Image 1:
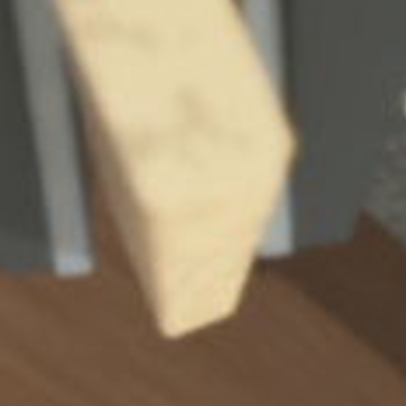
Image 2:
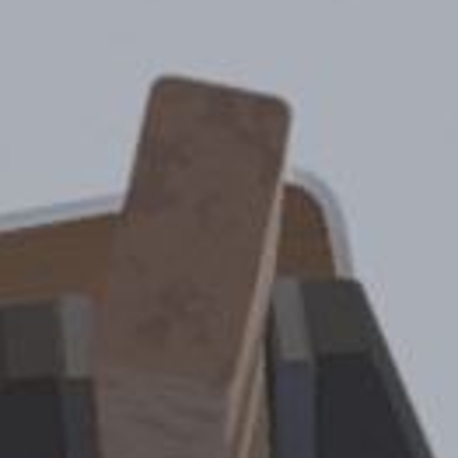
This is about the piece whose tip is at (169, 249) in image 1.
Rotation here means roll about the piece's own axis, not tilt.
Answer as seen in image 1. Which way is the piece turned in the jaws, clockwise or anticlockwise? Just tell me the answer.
Anticlockwise
